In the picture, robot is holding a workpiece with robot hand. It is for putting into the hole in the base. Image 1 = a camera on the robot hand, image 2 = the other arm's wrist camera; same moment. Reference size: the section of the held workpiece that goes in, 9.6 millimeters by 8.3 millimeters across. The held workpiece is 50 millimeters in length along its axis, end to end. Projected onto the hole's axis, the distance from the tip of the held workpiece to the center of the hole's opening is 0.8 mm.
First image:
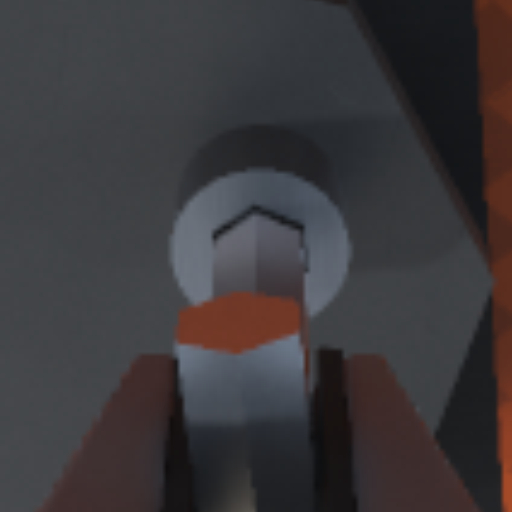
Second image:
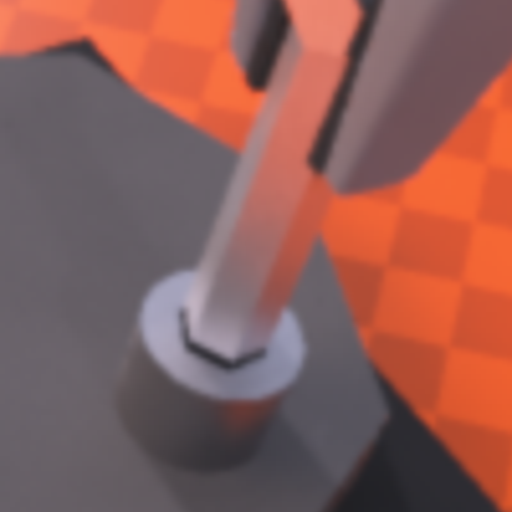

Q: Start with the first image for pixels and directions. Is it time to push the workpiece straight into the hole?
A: Yes. It's lined up and straight, so slide it straight in.
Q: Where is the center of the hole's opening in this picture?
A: (260, 252)
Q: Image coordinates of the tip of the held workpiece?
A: (260, 255)
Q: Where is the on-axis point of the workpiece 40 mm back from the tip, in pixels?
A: (260, 480)
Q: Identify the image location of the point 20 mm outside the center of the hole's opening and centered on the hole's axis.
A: (260, 349)
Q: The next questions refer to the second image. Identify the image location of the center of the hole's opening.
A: (223, 332)
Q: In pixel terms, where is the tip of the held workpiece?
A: (225, 328)
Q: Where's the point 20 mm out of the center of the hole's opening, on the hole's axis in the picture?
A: (277, 199)
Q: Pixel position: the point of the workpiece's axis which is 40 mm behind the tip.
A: (345, 35)
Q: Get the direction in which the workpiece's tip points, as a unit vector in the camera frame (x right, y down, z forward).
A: [-0.23, 0.69, 0.69]
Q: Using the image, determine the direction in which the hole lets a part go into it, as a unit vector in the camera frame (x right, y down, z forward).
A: [-0.23, 0.68, 0.69]
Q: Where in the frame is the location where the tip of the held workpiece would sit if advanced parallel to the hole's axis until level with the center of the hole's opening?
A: (223, 333)
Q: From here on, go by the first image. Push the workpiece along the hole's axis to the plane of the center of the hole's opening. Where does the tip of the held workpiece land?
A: (260, 252)
